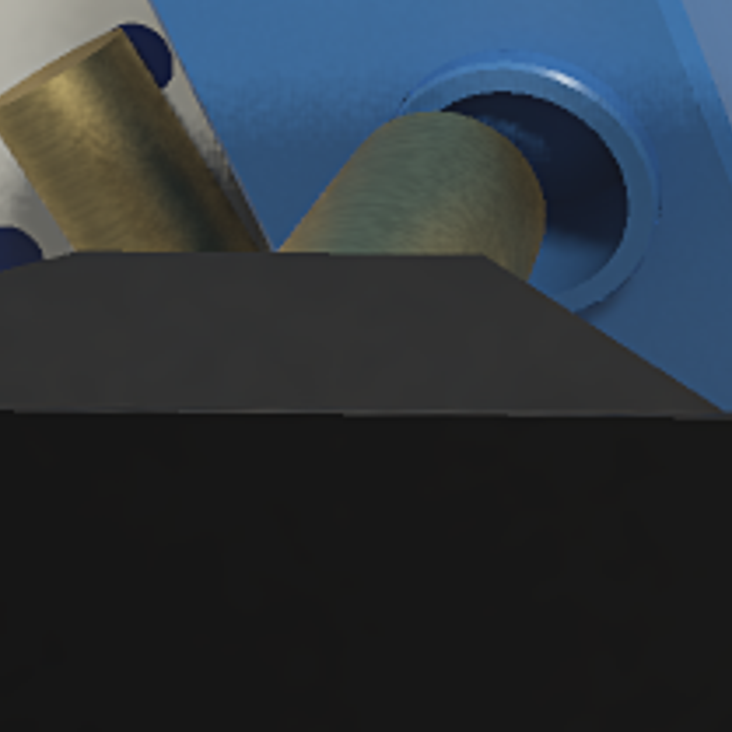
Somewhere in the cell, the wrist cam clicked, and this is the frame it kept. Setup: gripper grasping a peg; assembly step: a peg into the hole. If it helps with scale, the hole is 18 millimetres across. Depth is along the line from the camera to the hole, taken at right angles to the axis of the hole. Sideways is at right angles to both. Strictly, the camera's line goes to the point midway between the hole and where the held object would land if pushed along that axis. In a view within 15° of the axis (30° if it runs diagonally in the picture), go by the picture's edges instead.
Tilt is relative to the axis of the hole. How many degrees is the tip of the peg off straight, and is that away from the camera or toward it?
5°, away from the camera
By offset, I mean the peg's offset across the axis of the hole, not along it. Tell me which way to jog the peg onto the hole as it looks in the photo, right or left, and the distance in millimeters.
Right, 4.6 millimeters
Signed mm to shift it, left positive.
-4.6 mm
